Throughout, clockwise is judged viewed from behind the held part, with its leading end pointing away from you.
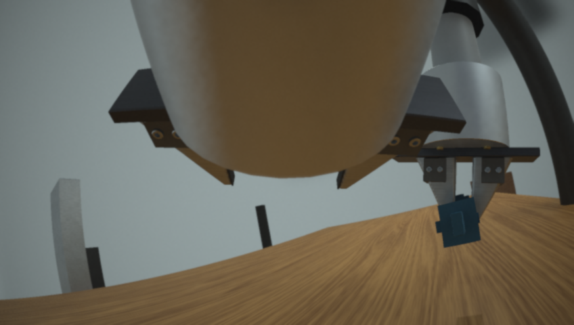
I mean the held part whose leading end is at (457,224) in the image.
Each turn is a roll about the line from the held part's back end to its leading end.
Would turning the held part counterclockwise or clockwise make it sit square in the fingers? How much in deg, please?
counterclockwise, 16°

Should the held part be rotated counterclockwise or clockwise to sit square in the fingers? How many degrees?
counterclockwise, 16°
